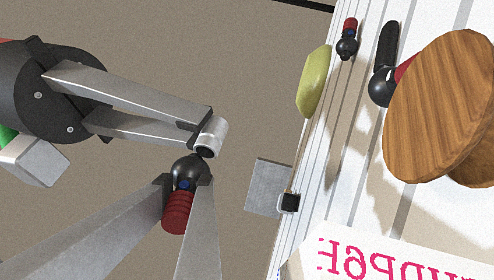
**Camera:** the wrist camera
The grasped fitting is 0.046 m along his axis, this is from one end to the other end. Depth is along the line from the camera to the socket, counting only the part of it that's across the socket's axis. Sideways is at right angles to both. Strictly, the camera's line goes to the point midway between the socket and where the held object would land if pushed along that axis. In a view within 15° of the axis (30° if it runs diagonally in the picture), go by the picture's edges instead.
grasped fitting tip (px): (195,158)
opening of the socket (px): (205,152)
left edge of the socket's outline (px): (196,148)
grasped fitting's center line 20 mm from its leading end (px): (188,182)
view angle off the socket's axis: 59 deg
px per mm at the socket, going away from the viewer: 0.9
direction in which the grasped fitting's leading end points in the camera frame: [0.01, -0.57, 0.82]
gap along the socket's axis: 1.6 mm
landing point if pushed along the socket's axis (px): (196,155)

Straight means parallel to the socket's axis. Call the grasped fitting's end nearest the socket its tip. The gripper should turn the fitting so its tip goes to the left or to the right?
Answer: So the tip goes to the right.

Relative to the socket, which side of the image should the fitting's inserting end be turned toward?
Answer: Right

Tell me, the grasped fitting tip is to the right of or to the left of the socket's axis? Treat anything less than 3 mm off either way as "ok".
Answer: left

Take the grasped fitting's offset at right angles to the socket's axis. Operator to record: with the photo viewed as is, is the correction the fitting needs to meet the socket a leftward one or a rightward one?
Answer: Rightward

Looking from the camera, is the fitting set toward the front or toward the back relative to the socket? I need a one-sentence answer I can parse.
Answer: It is set toward the back.

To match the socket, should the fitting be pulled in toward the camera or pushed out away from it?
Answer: Pulled in

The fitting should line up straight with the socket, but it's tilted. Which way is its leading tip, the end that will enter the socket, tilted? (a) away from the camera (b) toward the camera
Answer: a
